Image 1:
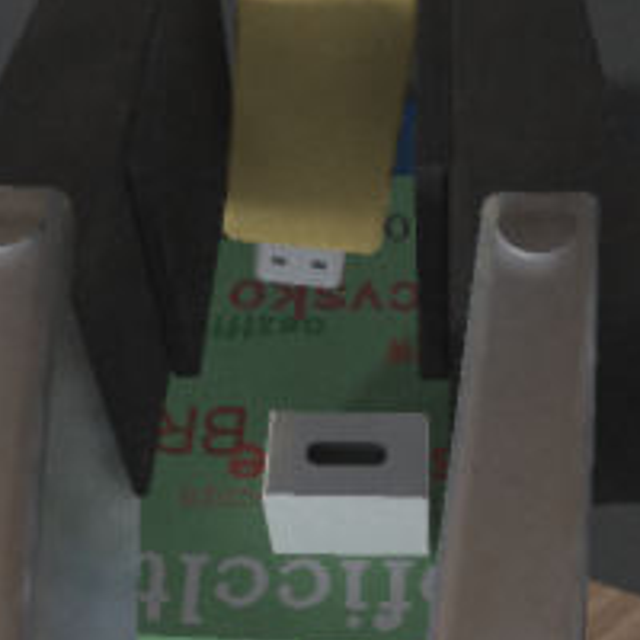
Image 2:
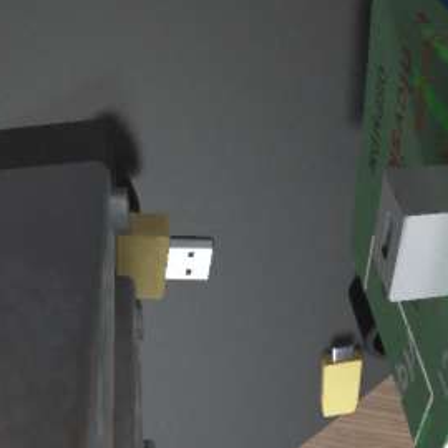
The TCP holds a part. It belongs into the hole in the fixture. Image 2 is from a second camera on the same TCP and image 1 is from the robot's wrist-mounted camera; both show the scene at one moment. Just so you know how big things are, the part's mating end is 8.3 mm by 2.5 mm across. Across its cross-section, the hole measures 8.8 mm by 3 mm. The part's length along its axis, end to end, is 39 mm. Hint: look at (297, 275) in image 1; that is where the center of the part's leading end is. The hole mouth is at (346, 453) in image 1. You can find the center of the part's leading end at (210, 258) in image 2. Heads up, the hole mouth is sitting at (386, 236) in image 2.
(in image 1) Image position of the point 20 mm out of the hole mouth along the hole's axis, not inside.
(334, 342)
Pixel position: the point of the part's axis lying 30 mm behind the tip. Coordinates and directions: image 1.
(326, 30)
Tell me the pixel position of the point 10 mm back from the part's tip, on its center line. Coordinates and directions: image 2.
(146, 257)
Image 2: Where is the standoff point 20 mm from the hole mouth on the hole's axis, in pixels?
(261, 248)
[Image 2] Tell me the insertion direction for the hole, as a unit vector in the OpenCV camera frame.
[0.99, -0.09, -0.07]
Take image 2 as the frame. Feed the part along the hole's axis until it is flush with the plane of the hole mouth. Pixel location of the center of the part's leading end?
(381, 243)
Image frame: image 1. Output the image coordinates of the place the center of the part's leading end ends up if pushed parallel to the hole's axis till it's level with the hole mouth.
(318, 438)
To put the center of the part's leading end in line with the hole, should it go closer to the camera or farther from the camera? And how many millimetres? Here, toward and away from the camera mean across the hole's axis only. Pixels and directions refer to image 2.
closer, 4 mm
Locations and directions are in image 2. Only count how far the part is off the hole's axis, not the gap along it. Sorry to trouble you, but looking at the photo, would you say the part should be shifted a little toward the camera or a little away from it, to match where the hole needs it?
toward
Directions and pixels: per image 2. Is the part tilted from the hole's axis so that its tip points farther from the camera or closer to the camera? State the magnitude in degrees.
farther, 6°
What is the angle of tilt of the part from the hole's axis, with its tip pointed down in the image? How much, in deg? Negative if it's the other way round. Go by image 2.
6
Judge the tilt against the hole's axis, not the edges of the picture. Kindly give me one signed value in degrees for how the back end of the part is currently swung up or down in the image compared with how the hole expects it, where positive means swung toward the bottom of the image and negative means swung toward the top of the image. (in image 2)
-6°
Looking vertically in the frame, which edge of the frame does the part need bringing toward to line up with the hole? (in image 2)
The top edge
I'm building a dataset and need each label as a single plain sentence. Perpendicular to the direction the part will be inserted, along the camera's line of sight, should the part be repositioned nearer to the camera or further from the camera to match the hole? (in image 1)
It should be repositioned nearer to the camera.
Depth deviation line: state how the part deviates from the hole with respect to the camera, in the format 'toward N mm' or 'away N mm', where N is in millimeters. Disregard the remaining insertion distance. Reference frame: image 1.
away 2 mm
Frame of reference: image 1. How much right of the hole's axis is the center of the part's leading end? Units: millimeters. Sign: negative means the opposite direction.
-3
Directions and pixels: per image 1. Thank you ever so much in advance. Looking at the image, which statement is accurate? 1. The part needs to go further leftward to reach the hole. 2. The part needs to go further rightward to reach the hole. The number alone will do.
2
